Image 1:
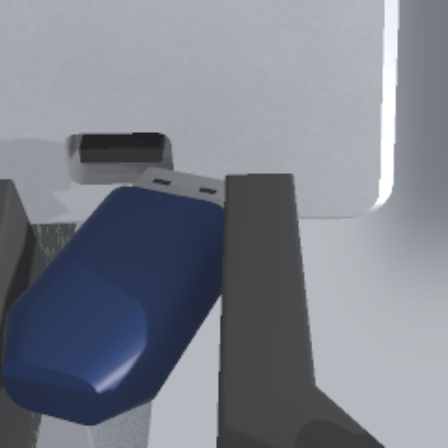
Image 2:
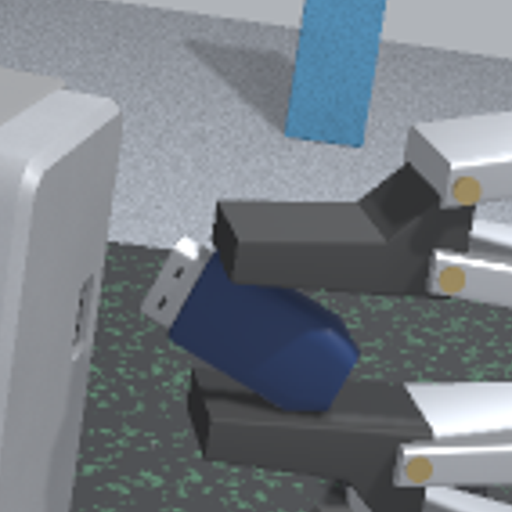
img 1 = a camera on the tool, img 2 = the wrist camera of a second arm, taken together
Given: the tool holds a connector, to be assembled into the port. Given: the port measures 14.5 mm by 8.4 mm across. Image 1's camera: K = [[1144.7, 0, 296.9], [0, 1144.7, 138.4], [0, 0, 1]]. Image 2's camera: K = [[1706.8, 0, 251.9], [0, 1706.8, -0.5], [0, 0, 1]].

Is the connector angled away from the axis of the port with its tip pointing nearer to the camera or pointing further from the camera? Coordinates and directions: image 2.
nearer
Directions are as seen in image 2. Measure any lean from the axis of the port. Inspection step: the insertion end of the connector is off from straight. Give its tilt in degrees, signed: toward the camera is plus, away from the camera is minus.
6°
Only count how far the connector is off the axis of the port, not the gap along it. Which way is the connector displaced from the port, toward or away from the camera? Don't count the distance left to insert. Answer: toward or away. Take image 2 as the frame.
toward
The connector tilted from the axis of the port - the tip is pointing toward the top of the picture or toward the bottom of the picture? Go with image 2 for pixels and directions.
up
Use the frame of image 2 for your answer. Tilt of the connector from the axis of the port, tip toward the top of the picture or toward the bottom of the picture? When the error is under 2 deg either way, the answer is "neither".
up
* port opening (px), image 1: (119, 159)
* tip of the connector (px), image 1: (196, 199)
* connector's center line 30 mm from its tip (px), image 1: (79, 355)
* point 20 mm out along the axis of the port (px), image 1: (98, 252)
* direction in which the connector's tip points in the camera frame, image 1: [0.34, -0.51, 0.79]
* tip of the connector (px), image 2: (161, 272)
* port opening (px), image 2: (83, 317)
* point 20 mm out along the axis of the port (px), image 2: (194, 340)
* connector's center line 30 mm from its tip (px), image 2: (313, 363)
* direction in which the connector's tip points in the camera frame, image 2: [-0.86, -0.50, 0.11]
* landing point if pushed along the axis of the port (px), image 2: (88, 257)
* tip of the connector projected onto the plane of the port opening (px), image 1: (203, 142)
